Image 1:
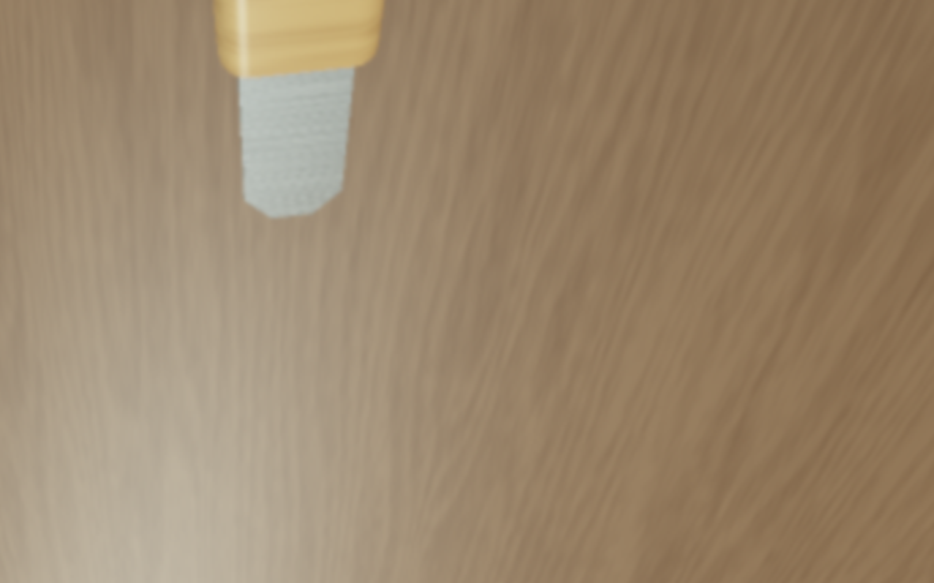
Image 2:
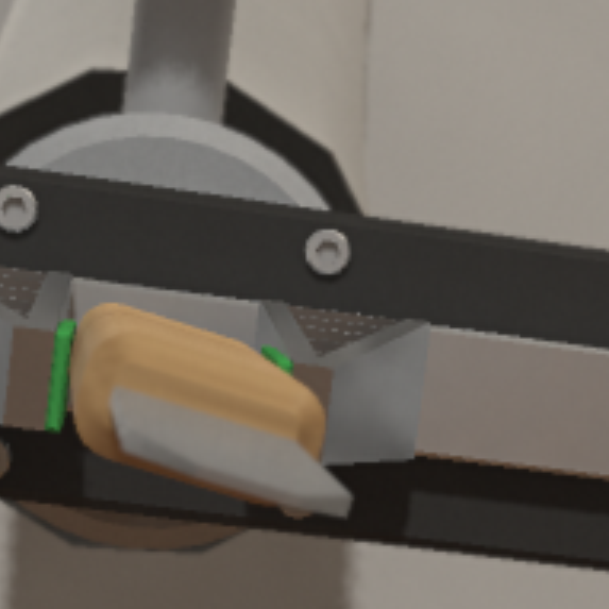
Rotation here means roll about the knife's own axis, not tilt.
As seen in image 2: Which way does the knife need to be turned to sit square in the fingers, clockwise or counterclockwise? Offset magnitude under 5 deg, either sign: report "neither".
counterclockwise
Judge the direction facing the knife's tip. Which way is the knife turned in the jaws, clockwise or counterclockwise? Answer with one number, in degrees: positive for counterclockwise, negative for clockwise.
-10
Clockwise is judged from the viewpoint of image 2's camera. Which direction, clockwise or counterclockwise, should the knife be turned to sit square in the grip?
counterclockwise
